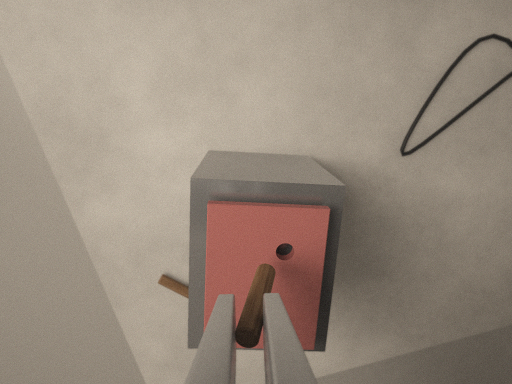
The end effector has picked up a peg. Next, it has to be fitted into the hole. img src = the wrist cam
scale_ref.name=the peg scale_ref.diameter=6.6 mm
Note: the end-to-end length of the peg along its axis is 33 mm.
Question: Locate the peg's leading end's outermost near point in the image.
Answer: (264, 264)
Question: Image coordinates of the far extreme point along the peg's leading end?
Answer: (267, 278)
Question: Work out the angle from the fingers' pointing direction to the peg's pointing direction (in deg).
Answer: 14.2°
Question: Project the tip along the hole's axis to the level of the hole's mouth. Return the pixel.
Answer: (263, 256)
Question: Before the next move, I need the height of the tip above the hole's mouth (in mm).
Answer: 12 mm
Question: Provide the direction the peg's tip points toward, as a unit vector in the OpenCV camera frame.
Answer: [0.18, -0.32, 0.93]
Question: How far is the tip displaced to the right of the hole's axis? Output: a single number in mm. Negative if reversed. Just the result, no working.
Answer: -8
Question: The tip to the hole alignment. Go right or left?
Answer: right
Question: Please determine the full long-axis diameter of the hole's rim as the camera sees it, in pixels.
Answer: 19 px
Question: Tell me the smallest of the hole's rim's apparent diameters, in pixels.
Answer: 17 px
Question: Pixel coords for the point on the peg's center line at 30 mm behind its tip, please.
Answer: (248, 331)
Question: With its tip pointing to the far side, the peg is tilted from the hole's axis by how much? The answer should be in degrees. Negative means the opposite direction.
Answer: -2.0
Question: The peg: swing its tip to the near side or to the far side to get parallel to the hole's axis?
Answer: far side
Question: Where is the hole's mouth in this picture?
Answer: (285, 251)
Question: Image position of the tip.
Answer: (266, 271)
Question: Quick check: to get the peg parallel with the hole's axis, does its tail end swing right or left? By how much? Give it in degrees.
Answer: right, 13.7°
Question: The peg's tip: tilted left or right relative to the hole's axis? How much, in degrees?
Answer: right, 13.7°
